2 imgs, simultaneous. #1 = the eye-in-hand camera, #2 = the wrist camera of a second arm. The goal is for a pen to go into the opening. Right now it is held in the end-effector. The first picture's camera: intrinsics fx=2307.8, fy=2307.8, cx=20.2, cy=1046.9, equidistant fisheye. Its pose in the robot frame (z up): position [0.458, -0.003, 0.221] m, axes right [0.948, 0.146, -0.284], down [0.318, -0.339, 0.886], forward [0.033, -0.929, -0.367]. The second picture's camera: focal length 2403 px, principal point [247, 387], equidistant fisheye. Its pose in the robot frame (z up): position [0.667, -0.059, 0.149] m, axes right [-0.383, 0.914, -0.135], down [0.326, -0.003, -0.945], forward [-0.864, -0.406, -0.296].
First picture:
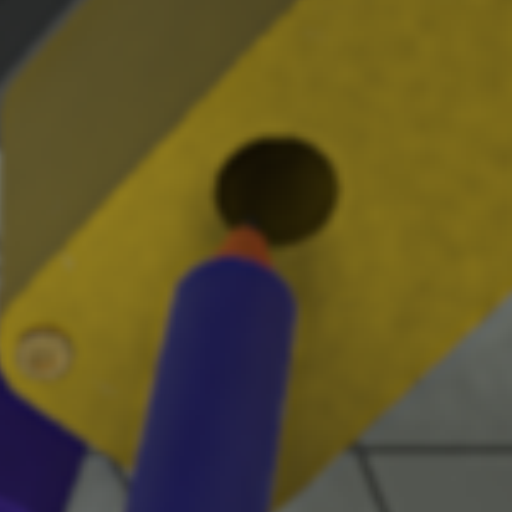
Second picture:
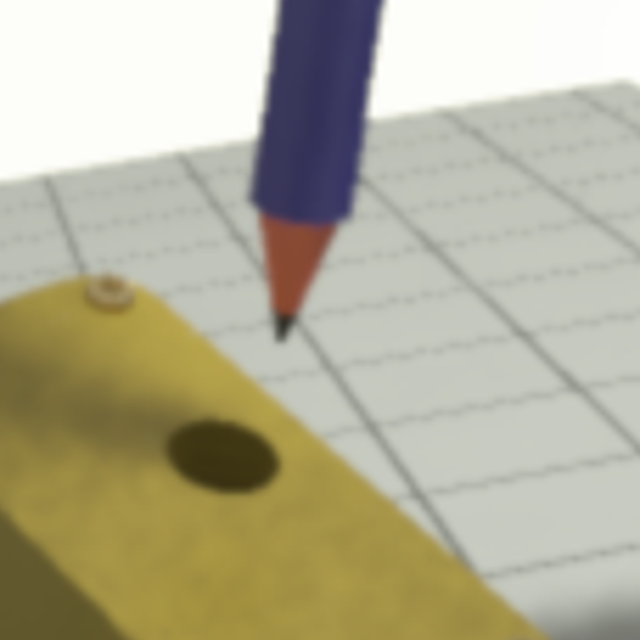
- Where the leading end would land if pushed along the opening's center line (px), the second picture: [257, 441]
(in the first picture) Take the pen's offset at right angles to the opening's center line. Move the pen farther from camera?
Yes
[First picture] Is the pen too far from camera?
No
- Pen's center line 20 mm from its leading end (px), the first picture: [227, 344]
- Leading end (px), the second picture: [280, 340]
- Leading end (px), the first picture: [249, 222]
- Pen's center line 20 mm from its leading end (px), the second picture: [308, 153]
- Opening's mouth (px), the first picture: [276, 191]
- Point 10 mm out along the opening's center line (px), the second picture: [239, 378]
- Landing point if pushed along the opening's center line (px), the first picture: [237, 162]
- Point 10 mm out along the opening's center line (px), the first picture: [287, 238]
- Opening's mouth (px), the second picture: [223, 456]
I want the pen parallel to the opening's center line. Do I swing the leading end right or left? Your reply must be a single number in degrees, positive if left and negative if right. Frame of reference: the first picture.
10
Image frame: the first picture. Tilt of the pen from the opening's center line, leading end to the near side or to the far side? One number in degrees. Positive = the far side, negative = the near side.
-2
